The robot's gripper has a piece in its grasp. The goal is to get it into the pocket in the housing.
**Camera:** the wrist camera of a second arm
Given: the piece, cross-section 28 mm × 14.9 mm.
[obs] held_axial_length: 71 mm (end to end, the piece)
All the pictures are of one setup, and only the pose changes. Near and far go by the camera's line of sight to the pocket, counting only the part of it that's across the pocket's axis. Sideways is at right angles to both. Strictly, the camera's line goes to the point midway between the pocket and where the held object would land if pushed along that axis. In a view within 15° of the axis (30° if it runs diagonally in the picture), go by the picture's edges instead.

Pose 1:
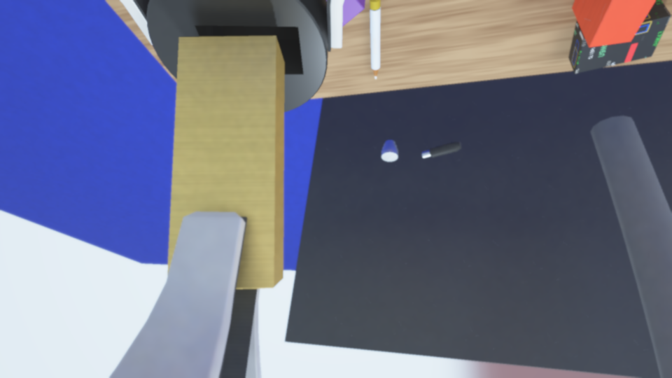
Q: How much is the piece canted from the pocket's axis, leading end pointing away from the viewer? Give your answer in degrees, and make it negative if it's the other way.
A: -18.5

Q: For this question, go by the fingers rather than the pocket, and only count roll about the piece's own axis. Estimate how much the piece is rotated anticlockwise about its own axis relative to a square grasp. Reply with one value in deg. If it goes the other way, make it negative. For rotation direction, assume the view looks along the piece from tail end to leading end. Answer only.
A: 0.4

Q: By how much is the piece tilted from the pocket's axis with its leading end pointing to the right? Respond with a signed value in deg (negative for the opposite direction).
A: -10.3

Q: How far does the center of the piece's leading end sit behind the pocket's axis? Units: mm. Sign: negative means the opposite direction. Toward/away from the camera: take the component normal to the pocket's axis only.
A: -1.6

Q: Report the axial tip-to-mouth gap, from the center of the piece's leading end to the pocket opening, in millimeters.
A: 3.8

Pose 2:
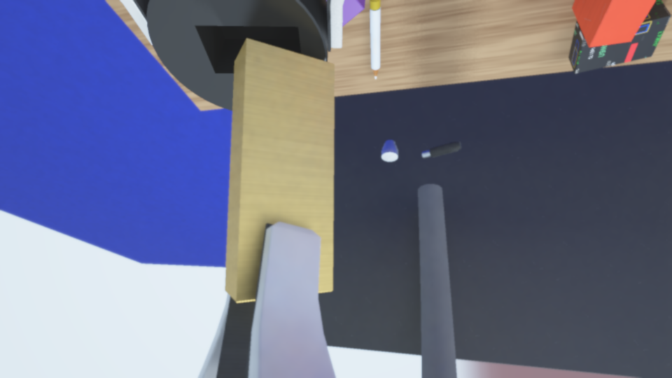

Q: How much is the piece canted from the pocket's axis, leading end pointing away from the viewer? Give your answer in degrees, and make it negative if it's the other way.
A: -20.7

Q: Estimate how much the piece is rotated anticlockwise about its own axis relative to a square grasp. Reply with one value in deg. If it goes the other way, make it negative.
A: 6.3

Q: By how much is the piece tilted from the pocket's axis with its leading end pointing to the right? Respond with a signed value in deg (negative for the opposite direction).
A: -7.5

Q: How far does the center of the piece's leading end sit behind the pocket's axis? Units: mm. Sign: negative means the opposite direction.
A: -3.9

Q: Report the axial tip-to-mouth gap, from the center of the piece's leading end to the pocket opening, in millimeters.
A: 5.2

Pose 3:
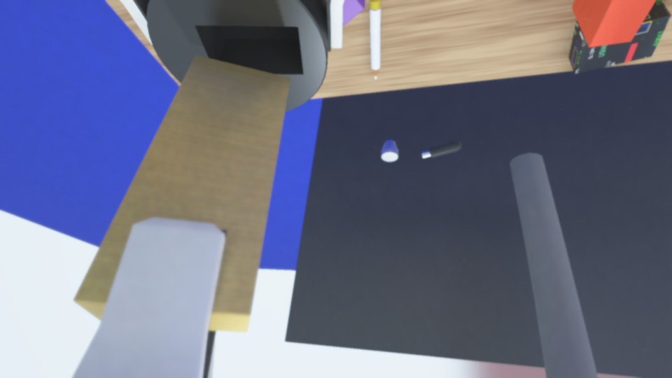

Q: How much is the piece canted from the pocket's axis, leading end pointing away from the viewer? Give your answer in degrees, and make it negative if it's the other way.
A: 7.5

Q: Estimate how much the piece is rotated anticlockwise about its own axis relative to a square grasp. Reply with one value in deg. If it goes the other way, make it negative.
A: 0.1

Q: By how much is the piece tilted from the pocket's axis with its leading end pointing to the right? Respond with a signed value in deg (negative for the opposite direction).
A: 2.8

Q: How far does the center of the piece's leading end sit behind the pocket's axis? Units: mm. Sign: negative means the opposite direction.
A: 4.3

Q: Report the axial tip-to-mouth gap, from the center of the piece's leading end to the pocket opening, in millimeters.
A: 11.7
